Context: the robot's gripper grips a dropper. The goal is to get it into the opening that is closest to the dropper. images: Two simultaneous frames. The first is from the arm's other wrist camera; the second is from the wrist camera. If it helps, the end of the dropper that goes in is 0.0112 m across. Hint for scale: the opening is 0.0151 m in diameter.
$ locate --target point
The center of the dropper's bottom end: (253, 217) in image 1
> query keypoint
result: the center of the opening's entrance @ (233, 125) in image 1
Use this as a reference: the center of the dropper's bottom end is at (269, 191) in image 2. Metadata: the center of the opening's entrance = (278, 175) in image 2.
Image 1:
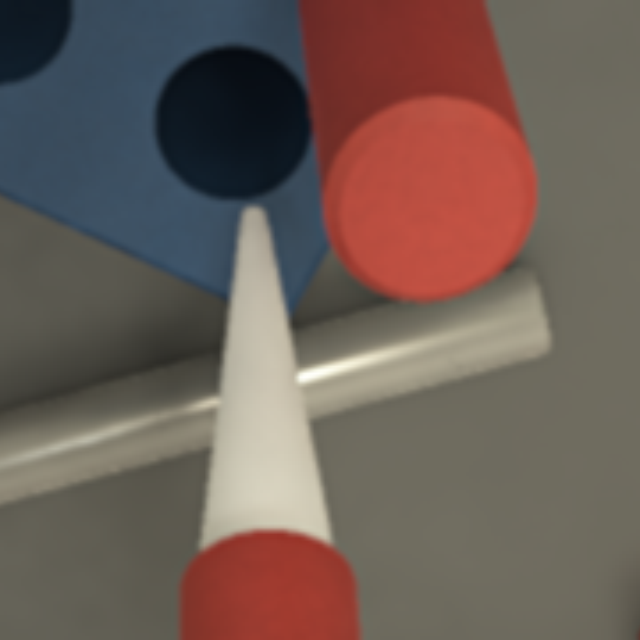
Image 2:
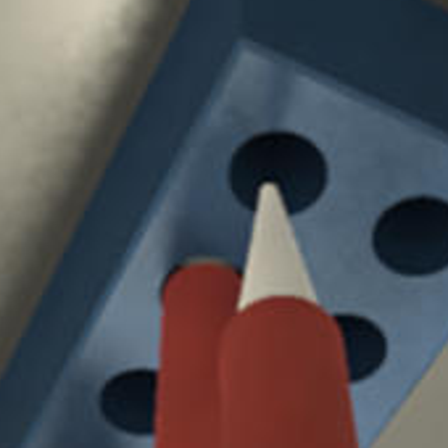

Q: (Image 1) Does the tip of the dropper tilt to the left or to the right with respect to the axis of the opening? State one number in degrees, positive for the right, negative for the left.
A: 1
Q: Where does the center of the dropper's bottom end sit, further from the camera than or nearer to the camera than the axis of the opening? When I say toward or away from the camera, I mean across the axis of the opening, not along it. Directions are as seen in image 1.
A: Further
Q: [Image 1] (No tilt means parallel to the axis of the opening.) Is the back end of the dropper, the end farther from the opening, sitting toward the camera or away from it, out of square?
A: Away from it
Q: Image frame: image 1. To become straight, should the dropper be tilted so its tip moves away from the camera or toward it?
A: It should be tilted so its tip moves away from the camera.
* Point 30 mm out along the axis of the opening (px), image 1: (242, 282)
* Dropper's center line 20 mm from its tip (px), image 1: (259, 362)
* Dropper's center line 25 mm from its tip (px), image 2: (275, 266)
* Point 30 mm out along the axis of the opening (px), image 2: (284, 293)
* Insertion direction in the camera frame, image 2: [-0.05, -0.65, 0.75]
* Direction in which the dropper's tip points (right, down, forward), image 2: [-0.06, -0.52, 0.85]
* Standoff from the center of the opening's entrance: 10.7 mm
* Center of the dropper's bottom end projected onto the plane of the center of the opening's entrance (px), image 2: (267, 152)
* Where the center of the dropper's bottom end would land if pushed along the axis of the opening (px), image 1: (250, 164)
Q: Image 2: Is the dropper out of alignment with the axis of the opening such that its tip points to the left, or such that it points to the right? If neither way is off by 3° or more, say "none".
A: none
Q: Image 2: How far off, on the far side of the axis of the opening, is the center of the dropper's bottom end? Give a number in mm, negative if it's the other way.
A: -3.9
